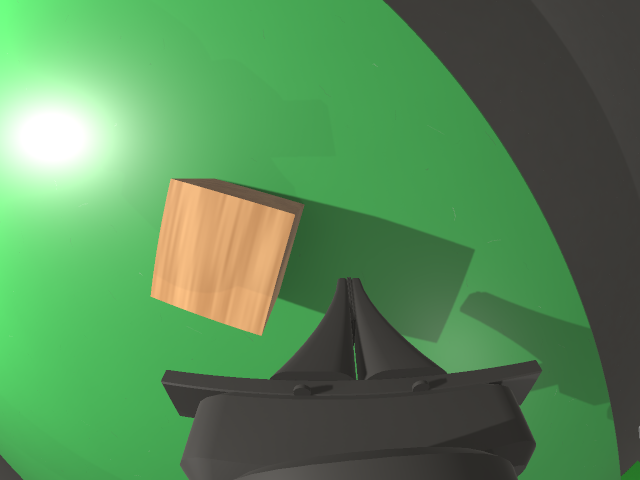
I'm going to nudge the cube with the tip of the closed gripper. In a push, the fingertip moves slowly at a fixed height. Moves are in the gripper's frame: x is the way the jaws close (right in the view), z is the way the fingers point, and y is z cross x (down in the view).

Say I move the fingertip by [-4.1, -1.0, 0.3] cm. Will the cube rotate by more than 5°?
No
